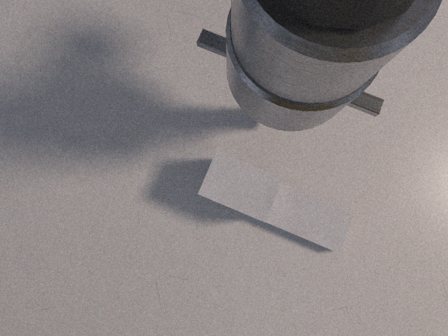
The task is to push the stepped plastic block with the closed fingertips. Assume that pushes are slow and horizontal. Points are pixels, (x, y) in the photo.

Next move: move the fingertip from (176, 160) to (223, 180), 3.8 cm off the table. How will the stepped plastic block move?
It slides along with almost no turn.
